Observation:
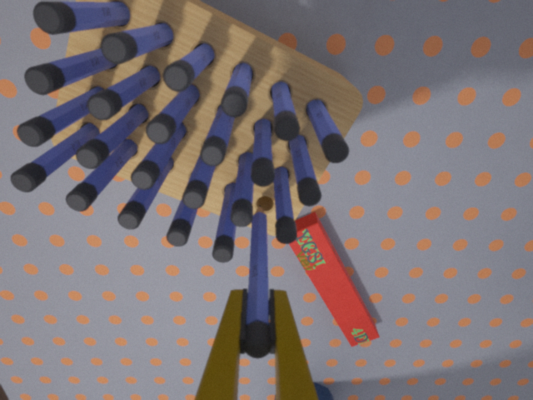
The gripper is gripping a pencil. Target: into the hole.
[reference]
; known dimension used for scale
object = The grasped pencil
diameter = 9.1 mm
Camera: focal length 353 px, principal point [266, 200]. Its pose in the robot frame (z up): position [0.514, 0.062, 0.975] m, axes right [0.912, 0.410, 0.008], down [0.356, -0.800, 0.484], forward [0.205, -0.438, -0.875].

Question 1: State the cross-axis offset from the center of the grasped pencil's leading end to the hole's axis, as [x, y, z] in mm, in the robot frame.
[2.8, 1.0, 0.0]

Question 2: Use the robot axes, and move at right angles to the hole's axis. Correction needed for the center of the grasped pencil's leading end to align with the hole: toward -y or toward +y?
+y

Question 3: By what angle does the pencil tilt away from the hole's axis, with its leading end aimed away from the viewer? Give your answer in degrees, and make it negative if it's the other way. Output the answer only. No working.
0

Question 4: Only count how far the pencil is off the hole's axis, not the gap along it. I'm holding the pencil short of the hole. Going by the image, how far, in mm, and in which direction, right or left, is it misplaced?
3 mm, left

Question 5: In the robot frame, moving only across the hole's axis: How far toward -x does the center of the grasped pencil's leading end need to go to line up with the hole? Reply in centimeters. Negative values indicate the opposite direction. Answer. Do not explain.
-0.3

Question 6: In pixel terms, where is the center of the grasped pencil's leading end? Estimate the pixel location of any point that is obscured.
[259, 205]

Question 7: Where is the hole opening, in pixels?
[265, 204]

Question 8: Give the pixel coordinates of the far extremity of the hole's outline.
[264, 212]

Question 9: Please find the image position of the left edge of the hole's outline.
[256, 204]

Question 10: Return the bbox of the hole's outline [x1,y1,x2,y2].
[256, 196, 273, 212]

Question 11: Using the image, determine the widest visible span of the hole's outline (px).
18 px

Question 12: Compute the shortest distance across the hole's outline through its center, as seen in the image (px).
15 px

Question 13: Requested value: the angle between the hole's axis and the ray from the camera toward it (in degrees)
30 degrees

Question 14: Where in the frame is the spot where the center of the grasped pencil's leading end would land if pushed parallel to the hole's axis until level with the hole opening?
[259, 204]
